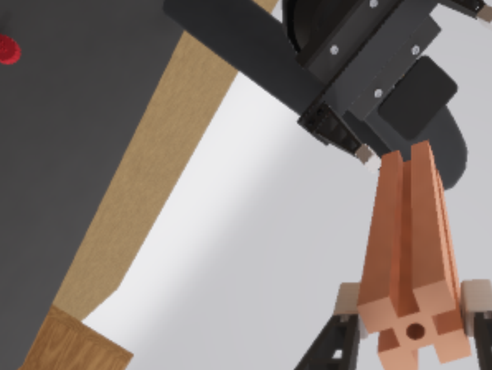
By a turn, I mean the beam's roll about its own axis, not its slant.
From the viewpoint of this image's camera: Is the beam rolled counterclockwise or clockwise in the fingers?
counterclockwise
